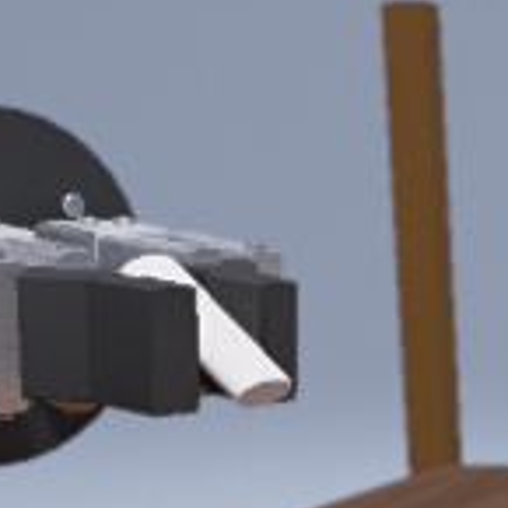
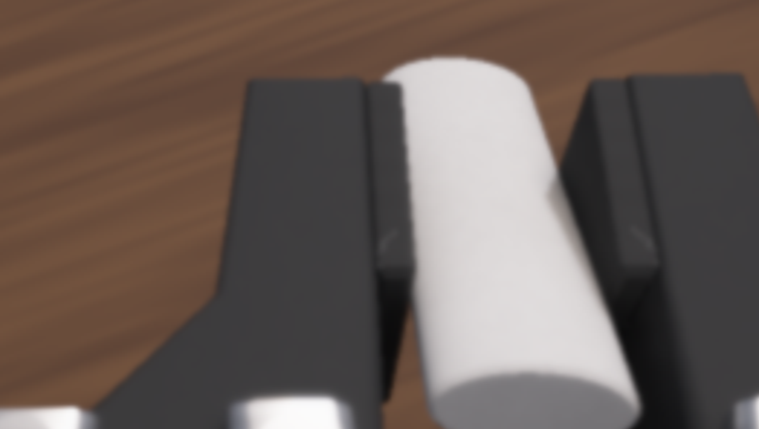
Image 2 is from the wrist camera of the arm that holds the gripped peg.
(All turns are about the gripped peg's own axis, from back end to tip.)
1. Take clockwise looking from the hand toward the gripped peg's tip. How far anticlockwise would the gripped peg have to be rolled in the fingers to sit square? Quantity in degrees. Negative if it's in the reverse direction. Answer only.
5

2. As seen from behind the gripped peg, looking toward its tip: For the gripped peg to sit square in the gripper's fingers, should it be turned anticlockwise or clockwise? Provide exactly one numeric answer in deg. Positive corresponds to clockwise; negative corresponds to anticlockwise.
-5

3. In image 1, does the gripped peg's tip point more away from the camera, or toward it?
toward

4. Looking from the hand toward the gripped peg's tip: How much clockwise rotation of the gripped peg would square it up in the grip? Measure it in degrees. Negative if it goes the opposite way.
-5

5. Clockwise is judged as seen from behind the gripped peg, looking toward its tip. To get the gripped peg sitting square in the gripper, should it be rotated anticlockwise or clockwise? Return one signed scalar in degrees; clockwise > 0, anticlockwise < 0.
-5
